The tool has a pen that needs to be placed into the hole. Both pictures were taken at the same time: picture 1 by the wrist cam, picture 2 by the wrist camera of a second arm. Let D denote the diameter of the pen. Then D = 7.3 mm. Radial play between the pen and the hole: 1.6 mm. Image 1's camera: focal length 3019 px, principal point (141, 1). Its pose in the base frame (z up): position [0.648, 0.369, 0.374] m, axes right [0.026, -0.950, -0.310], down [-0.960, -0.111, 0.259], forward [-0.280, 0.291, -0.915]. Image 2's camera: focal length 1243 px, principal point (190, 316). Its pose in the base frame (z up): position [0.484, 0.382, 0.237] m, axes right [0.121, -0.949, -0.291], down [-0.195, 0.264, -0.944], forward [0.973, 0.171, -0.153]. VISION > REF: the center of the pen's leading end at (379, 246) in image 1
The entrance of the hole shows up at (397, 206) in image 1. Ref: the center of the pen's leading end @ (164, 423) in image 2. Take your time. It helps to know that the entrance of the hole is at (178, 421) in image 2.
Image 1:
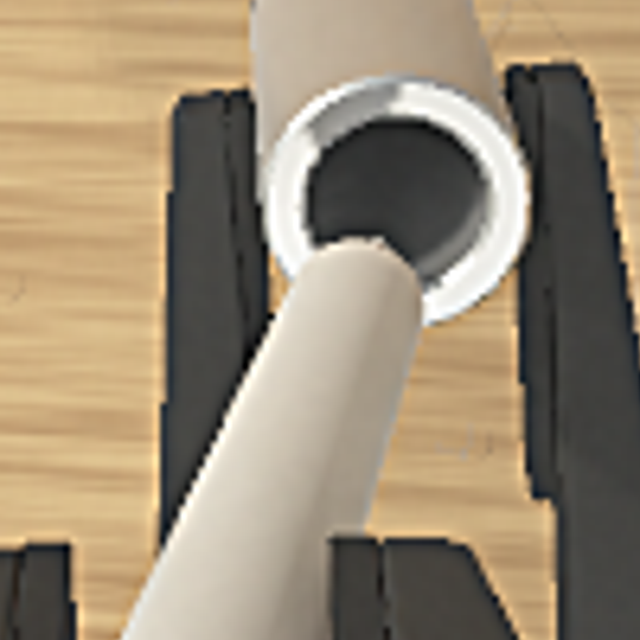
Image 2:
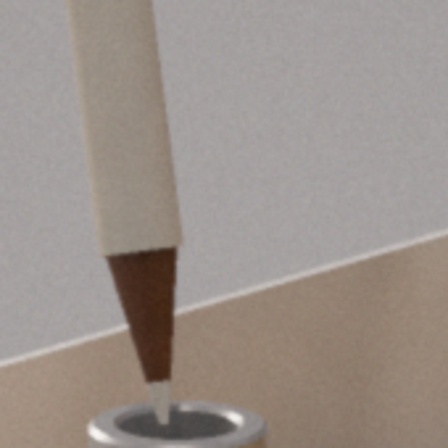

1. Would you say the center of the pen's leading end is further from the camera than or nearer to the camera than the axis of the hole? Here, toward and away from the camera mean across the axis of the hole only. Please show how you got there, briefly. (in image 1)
Image 1: leading end at (379, 246), hole at (397, 206)
Image 2: leading end at (164, 423), hole at (178, 421)
Let g be the gap along the axis, d the offset away from image 1's camera, and s the offset to the right in image 1
s ≈ -1.4 mm
In image 1 it looks 2.1 mm out along the axis: 0.34 g + 0.94 d + 0.01 s = 2.1
In image 2 it looks -0.2 mm out along the axis: 0.96 g - 0.27 d + 0.02 s = -0.2
Solving: g = 0.4 mm, d = 2.1 mm
Final answer: further
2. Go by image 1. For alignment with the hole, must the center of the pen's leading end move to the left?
no
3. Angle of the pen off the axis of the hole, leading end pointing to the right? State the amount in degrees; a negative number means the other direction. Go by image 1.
7
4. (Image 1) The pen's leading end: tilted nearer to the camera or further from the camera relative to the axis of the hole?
further
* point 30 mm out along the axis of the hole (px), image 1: (437, 414)
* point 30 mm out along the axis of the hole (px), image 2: (178, 70)
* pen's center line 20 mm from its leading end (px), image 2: (133, 190)
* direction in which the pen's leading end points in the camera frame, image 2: [0.13, 0.99, 0.04]
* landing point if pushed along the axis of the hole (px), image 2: (164, 428)
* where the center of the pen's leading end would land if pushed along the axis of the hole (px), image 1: (379, 243)
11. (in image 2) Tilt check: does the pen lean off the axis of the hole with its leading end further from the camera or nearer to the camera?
nearer
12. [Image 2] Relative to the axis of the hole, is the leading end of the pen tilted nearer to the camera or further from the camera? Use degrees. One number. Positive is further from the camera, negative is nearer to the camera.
-8
